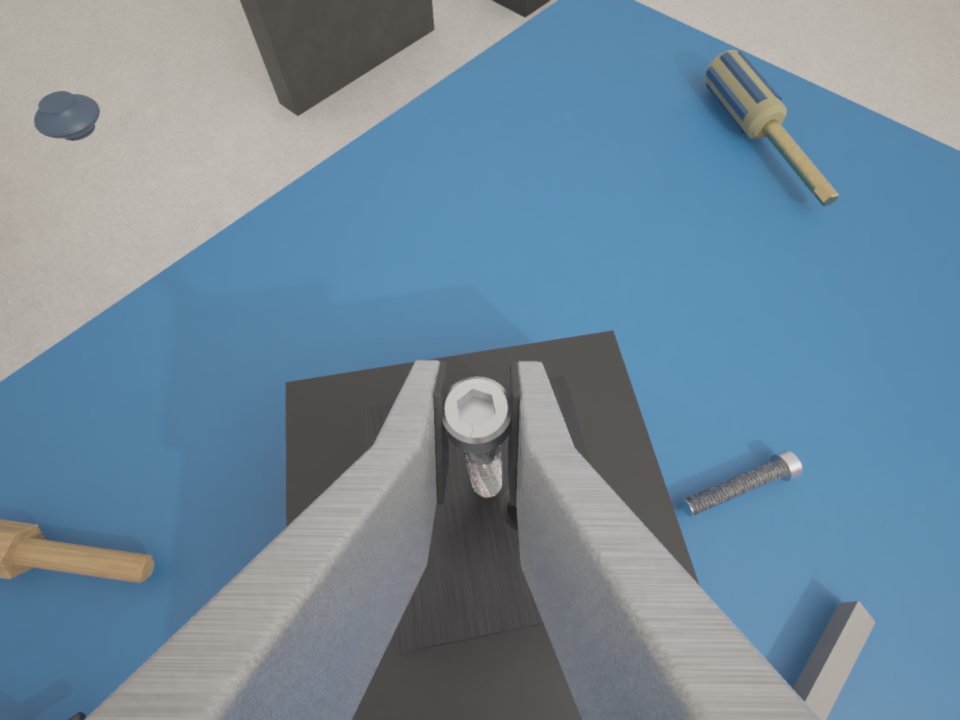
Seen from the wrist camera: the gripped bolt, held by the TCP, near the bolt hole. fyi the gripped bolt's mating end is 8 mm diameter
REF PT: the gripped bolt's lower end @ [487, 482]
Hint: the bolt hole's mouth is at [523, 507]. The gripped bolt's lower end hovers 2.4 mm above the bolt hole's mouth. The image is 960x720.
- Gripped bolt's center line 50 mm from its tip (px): [477, 416]
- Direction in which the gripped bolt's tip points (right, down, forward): [0.03, 0.45, 0.89]
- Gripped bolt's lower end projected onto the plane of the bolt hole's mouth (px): [487, 485]
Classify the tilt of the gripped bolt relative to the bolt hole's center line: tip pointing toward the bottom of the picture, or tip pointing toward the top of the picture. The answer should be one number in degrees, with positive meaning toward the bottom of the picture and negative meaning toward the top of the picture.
-1
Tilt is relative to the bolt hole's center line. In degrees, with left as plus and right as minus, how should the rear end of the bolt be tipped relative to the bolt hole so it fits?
-2°
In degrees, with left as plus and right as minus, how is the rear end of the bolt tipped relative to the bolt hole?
+2°
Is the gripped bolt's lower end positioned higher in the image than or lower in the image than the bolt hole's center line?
Higher
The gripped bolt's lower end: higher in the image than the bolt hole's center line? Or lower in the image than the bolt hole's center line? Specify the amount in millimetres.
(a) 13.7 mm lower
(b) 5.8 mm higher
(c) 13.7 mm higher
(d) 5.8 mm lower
b
